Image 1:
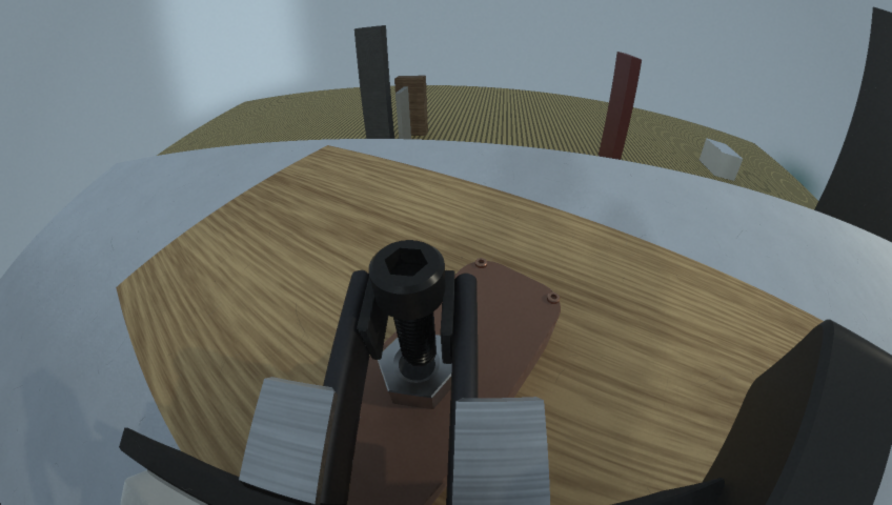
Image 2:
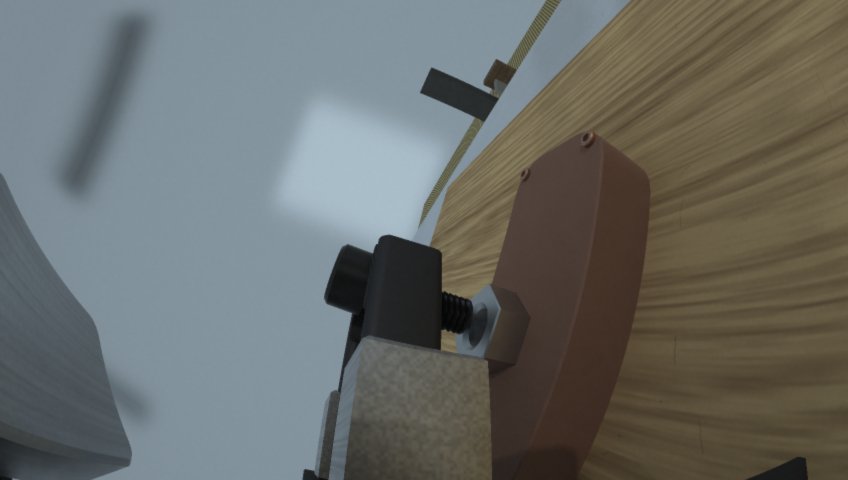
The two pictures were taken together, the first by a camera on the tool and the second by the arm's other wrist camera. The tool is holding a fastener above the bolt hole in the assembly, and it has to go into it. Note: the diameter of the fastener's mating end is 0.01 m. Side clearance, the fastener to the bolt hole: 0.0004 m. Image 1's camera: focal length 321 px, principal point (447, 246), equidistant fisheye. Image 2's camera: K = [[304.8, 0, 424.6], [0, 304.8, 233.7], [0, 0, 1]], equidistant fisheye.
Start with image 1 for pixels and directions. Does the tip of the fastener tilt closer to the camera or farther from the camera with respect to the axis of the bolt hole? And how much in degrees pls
0°
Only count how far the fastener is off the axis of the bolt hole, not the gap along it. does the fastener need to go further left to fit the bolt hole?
yes
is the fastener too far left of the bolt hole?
no
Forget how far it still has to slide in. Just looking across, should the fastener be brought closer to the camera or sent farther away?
closer
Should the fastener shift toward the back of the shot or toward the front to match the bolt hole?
Toward the front
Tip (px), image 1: (419, 352)
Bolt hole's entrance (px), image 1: (416, 361)
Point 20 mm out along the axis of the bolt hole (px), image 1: (409, 321)
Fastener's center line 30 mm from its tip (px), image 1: (408, 279)
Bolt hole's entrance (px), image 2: (474, 326)
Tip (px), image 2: (464, 317)
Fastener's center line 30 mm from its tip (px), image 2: (353, 279)
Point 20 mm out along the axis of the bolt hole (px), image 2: (403, 304)
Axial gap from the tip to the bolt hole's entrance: 3.6 mm
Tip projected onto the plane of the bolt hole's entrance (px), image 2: (476, 320)
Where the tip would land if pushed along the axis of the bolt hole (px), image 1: (420, 358)
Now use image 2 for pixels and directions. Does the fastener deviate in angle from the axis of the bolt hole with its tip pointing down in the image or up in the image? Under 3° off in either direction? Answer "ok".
ok
